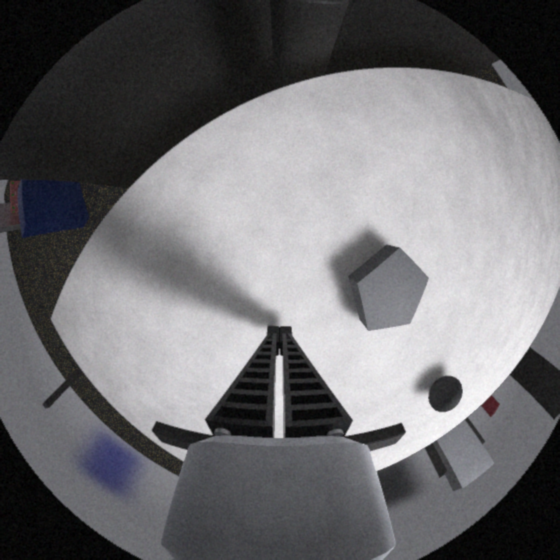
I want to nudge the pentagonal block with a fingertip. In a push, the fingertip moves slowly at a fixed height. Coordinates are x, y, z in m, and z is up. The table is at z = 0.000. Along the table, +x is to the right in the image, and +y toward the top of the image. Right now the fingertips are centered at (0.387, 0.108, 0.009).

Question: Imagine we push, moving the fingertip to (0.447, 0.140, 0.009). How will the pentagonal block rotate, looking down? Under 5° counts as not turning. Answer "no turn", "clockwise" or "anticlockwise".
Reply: clockwise

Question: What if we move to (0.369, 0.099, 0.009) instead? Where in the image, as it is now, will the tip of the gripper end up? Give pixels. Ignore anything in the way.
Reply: (255, 342)

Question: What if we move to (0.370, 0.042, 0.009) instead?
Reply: (260, 392)

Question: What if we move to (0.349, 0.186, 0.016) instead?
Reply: (215, 220)
